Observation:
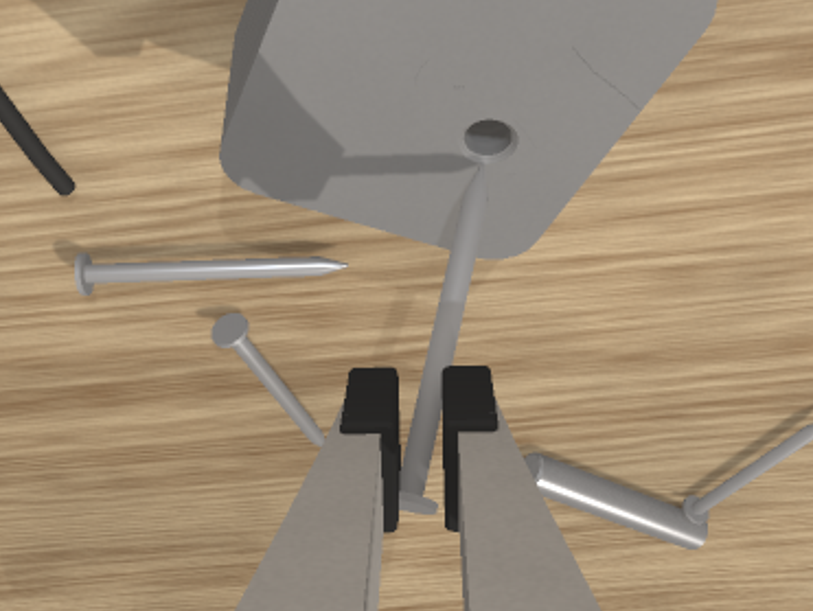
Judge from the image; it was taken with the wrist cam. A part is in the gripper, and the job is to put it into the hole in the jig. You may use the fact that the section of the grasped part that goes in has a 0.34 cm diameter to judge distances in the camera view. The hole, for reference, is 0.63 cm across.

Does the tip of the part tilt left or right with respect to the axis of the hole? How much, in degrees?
Right, 14.2°
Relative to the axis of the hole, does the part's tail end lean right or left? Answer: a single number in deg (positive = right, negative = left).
-14.2
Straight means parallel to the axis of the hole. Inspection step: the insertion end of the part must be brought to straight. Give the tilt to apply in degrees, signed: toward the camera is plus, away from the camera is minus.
-16.1°
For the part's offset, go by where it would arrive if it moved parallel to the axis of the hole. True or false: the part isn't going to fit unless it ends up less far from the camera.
True
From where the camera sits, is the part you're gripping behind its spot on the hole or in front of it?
Behind
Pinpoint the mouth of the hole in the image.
(488, 142)
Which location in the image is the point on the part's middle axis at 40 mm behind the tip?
(419, 450)
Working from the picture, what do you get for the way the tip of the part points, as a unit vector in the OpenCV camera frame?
[0.21, -0.94, 0.26]
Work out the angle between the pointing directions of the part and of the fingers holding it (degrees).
51.4°
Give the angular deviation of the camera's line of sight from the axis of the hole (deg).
44.0°
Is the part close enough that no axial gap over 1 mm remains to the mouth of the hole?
Yes
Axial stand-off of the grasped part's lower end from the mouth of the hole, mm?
0 mm
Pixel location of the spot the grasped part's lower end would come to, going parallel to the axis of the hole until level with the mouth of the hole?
(483, 162)
